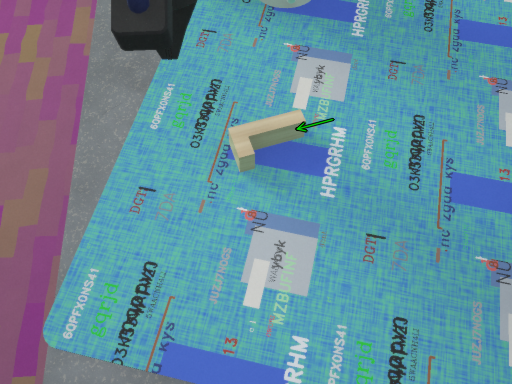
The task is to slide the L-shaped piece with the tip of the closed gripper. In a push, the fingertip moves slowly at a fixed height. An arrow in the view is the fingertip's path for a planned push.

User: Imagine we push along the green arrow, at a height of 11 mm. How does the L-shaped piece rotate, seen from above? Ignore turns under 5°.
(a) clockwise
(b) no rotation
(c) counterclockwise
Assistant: b
